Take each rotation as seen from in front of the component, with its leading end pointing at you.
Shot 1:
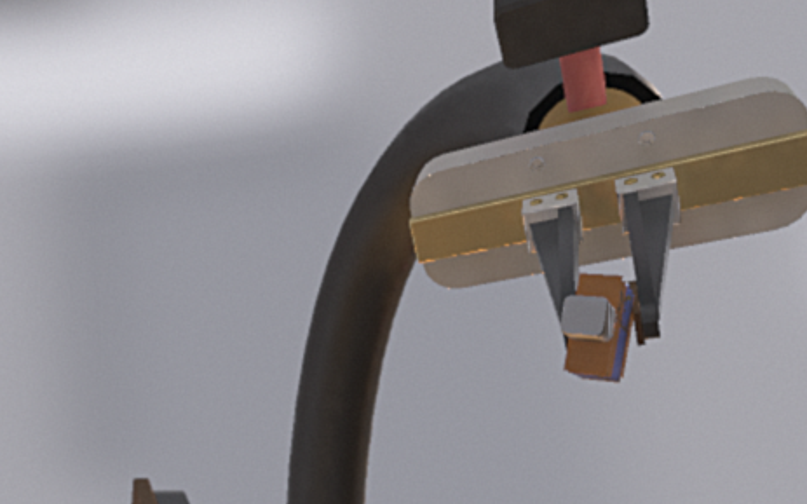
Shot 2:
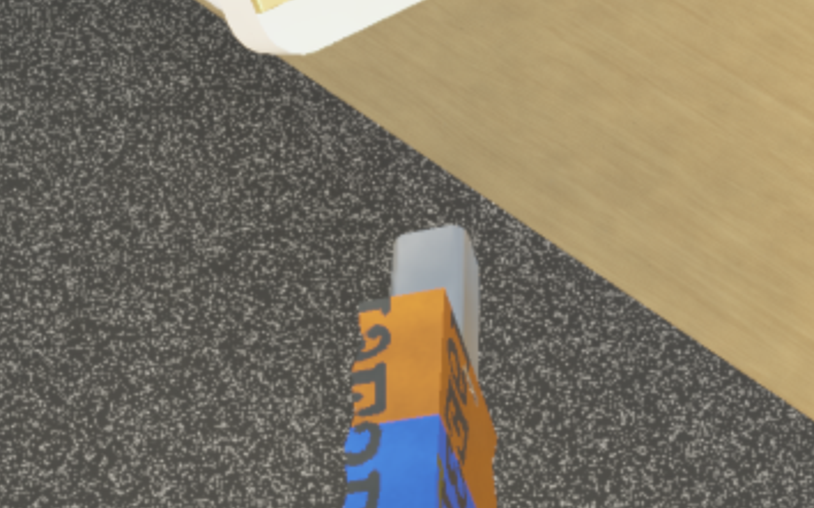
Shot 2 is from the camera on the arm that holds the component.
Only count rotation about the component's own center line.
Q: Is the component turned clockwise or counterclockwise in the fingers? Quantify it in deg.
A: clockwise, 16 degrees
